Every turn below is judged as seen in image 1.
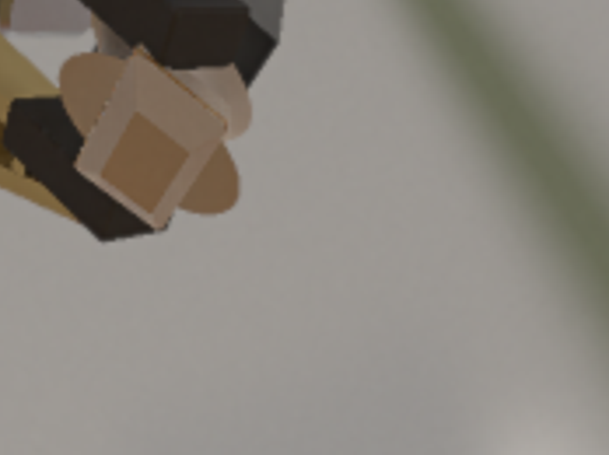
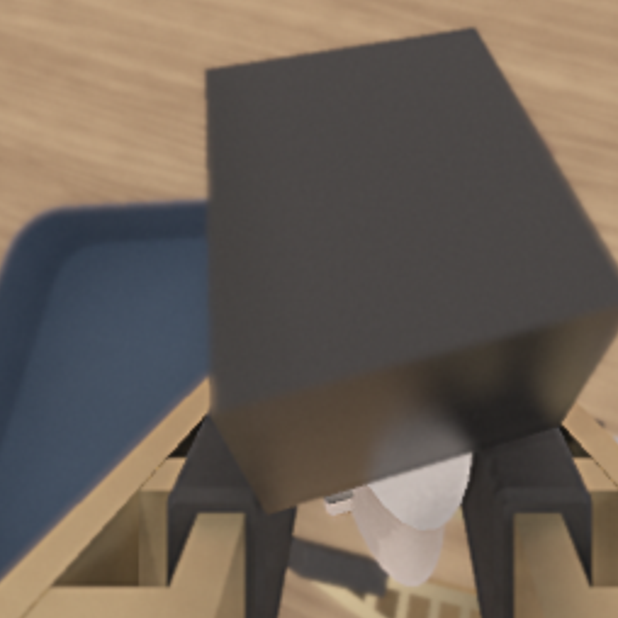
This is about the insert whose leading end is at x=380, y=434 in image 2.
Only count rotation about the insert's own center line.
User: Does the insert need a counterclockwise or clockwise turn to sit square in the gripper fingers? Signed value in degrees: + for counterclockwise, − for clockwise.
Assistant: 14

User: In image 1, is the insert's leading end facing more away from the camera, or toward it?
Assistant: toward

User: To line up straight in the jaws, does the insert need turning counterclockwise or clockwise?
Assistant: counterclockwise
